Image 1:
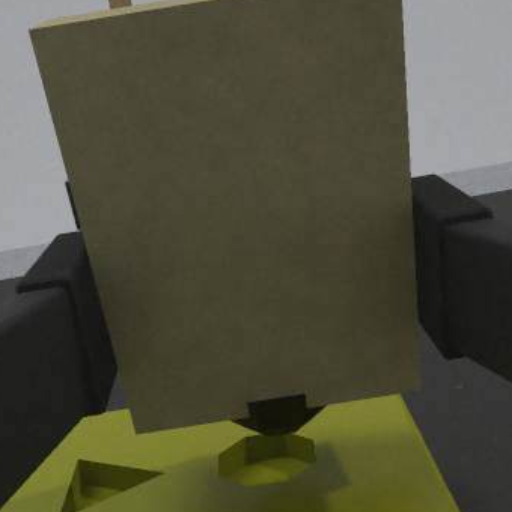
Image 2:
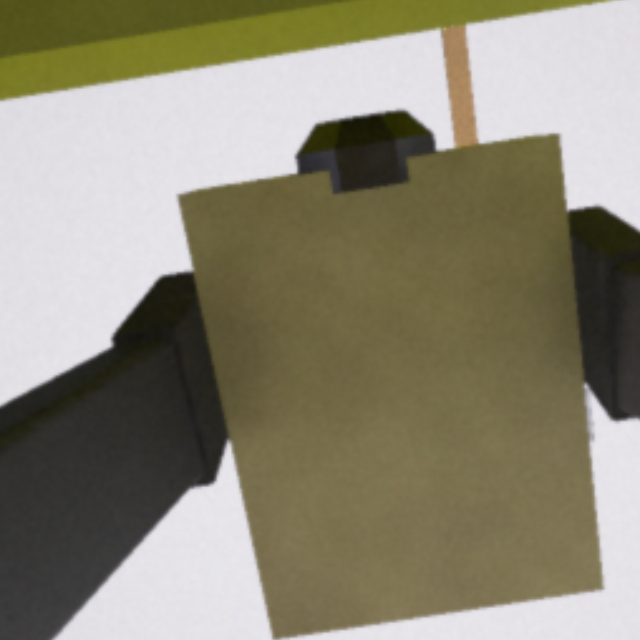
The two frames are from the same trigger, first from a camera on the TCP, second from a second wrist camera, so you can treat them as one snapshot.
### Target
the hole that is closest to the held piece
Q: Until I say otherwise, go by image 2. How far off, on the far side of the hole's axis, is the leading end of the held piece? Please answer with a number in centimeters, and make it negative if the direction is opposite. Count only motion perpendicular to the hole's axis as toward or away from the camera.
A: -0.2

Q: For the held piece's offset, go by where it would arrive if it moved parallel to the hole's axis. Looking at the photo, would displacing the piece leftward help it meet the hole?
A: No

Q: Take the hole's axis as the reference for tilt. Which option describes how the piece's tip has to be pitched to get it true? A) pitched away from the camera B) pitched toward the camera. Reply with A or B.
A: B

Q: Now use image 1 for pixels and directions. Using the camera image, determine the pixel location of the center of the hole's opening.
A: [266, 457]

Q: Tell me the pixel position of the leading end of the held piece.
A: [278, 416]

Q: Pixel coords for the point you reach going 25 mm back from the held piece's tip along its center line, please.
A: [259, 294]

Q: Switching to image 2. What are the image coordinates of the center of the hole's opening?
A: [374, 39]

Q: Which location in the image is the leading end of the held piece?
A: [360, 116]

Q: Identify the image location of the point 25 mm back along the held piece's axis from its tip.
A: [388, 298]

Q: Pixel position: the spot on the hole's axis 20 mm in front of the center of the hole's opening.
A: [397, 190]

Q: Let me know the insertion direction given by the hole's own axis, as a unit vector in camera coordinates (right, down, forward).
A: [-0.15, -0.91, -0.38]

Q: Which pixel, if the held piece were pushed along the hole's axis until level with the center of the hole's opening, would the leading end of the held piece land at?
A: [348, 44]

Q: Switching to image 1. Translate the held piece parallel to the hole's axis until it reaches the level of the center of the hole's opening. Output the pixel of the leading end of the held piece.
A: [285, 459]

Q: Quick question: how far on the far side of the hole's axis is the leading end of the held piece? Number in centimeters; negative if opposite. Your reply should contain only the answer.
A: -0.2

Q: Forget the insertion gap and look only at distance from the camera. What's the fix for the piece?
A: Move it away from the camera.

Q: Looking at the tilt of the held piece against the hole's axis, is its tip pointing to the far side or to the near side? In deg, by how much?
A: 6 degrees to the far side

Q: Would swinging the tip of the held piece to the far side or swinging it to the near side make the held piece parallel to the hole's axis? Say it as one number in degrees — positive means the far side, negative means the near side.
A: -6
